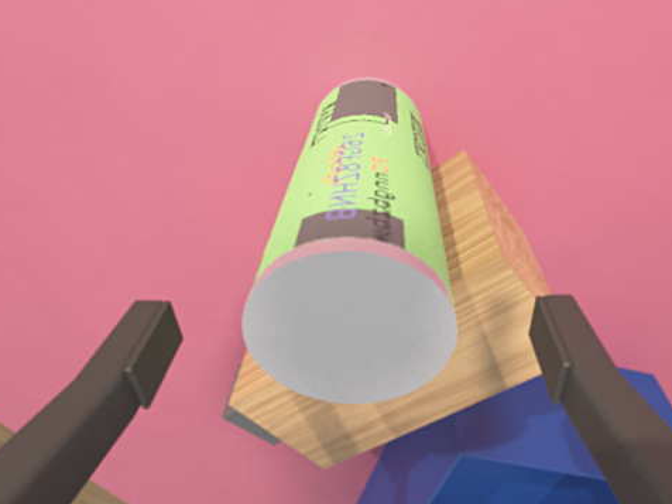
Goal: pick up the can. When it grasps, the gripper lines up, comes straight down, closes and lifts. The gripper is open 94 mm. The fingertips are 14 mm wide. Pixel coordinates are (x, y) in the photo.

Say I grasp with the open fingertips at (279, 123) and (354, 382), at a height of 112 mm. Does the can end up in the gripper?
Yes
